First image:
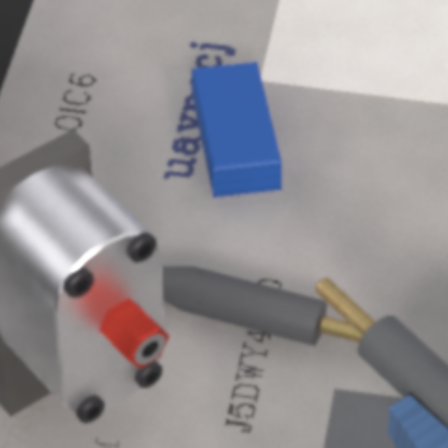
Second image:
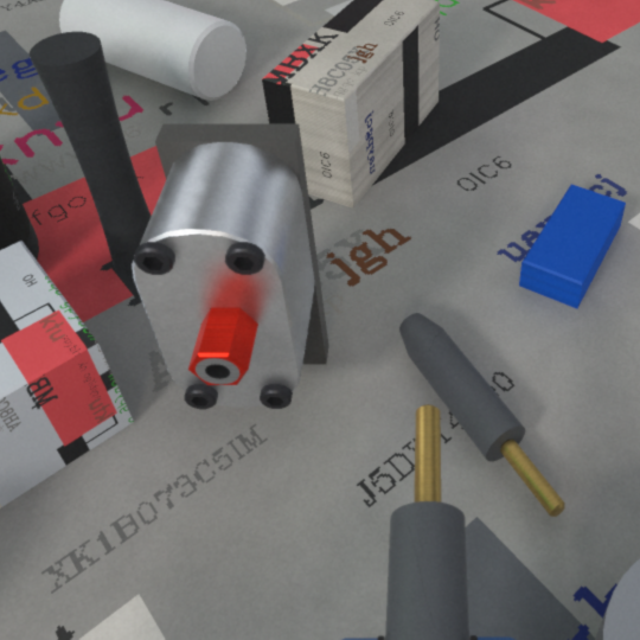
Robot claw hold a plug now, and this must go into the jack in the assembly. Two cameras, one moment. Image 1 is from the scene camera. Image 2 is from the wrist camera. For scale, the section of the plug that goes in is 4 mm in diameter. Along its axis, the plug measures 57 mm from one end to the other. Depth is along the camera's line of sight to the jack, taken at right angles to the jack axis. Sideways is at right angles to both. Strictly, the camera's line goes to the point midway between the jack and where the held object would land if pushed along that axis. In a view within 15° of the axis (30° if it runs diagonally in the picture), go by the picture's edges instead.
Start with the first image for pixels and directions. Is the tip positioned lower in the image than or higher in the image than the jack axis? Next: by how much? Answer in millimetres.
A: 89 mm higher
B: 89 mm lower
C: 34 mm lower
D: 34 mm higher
D
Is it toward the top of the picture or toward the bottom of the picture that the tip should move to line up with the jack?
Down
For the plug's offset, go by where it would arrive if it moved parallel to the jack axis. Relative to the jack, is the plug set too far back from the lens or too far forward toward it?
Too far back from the lens, 14 mm.
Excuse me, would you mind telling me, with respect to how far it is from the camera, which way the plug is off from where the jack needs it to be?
Too far from the camera
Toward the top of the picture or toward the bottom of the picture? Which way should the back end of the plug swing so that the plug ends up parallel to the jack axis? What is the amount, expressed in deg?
0 degrees
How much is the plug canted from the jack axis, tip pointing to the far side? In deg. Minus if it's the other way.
0
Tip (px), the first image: (320, 283)
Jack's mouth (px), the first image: (150, 349)
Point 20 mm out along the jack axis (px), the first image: (211, 411)
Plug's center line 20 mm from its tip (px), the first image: (384, 342)
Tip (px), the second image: (428, 409)
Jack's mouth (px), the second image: (217, 371)
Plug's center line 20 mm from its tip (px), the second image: (427, 533)
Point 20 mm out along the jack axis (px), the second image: (189, 481)
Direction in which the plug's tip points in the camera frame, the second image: [-0.01, -0.65, 0.76]
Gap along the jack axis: 9 mm
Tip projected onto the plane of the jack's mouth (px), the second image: (428, 361)
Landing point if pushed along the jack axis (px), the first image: (291, 256)
